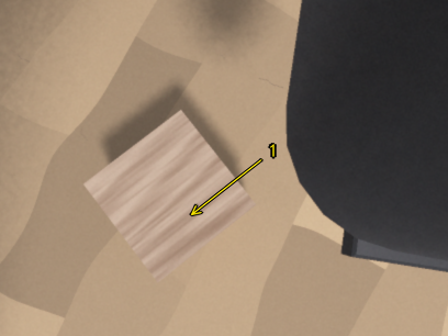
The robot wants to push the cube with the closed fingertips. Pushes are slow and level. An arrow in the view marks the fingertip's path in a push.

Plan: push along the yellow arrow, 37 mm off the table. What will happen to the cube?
It slides, and turns clockwise by about 45° (seen from above).
